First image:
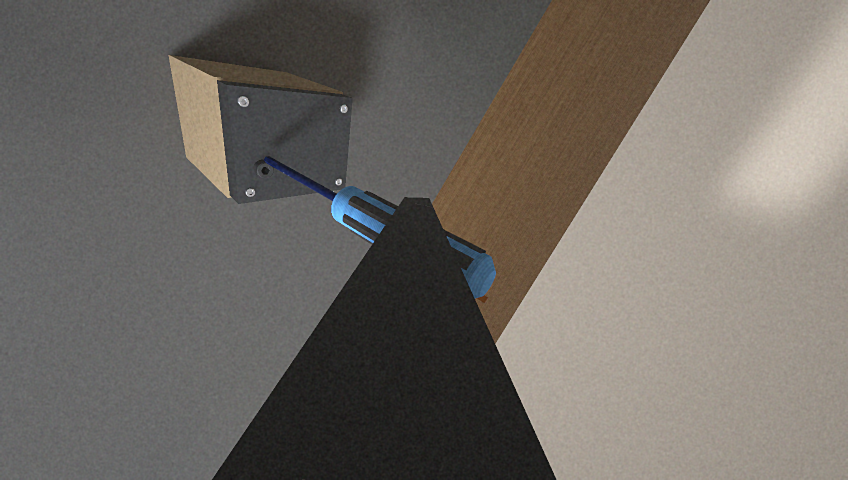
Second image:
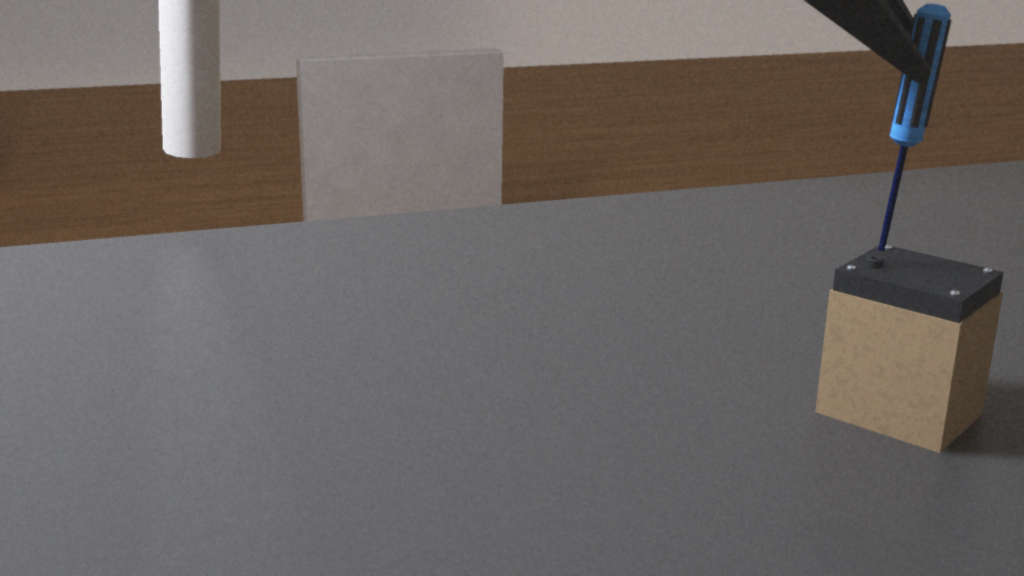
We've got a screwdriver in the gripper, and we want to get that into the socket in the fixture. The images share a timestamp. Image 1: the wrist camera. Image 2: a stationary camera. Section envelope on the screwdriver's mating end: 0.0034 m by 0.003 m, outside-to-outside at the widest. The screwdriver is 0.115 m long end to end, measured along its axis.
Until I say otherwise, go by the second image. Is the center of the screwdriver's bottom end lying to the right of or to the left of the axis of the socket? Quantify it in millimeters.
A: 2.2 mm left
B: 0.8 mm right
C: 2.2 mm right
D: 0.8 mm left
C
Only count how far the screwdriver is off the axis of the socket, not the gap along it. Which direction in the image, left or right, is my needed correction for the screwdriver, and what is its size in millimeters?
Left, 2.2 mm
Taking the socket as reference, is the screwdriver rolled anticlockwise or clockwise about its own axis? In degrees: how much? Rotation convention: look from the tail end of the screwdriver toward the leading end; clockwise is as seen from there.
Unclear from this view: somewhere between 18 degrees clockwise and 16 degrees anticlockwise. A closer look or another angle would help.
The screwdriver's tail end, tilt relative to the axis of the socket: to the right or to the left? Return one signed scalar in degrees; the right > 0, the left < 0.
5
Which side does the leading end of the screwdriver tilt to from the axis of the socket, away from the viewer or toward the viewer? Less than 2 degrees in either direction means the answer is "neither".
neither
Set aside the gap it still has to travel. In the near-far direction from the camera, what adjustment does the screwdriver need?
Move it nearer the camera.
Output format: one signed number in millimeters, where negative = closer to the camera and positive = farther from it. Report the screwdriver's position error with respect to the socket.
5.7
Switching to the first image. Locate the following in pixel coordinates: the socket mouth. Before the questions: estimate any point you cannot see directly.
[265, 170]
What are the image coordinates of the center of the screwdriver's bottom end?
[267, 159]
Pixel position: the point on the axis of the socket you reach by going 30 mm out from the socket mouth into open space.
[298, 195]
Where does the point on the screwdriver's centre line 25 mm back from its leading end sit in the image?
[299, 177]
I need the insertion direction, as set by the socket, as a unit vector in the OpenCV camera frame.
[-0.71, -0.46, 0.52]
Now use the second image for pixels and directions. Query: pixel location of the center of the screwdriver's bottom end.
[881, 250]
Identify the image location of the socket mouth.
[875, 258]
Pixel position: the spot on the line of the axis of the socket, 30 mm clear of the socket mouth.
[883, 196]
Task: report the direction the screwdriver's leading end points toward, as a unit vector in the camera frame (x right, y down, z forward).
[-0.09, 0.92, 0.39]
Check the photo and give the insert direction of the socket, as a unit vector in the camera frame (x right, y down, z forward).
[-0.02, 0.94, 0.35]
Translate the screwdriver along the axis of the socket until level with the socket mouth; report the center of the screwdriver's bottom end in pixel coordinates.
[880, 254]
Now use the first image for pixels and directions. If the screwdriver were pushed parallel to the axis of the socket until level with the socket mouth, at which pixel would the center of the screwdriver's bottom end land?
[265, 157]
